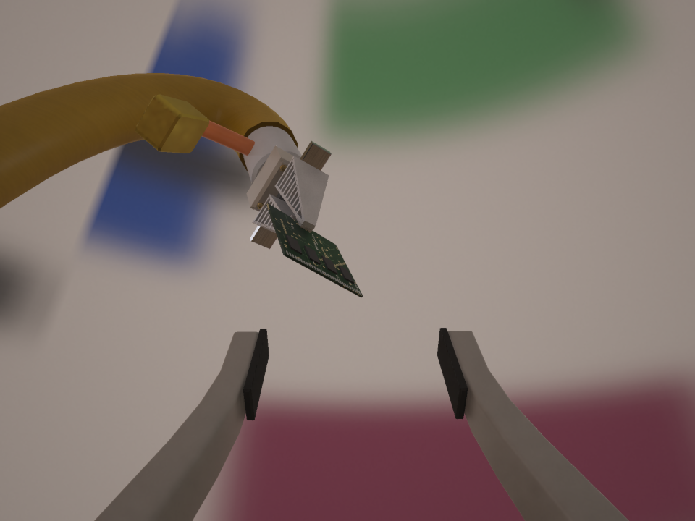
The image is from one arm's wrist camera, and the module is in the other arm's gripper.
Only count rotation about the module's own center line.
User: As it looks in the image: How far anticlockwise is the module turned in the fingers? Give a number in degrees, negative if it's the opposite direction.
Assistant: -6
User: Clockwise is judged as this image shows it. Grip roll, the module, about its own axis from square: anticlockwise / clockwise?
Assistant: Clockwise
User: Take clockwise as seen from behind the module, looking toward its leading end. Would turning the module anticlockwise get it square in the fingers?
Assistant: No
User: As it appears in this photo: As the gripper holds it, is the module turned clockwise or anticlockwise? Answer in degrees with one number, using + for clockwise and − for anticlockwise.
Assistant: 6
